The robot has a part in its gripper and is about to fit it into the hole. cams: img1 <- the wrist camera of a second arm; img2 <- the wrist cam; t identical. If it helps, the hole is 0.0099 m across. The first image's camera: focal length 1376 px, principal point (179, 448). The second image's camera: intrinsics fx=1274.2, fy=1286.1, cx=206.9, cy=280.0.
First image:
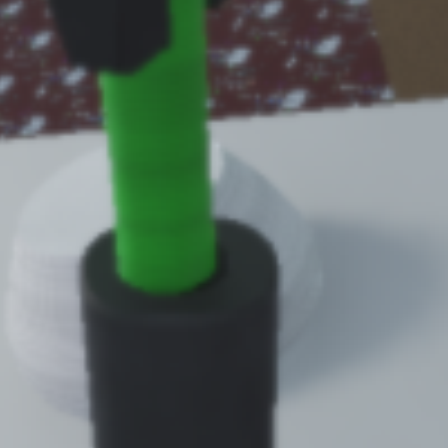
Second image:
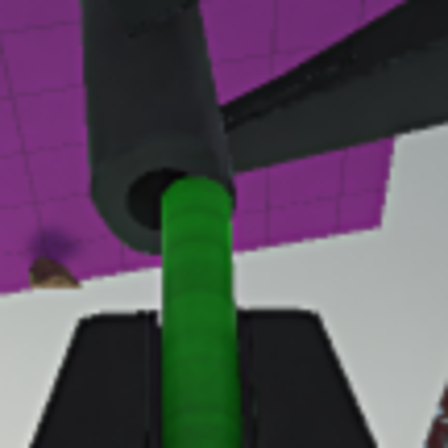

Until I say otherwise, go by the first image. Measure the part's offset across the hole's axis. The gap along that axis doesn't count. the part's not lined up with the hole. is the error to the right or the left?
to the left
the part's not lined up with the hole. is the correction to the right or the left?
to the right
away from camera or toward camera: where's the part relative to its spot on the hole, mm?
toward camera, 4 mm
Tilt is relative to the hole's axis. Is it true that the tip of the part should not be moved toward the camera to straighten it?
Yes
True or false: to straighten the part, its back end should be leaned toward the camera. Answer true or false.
true
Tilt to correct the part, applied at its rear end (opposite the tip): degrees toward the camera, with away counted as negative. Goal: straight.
6°
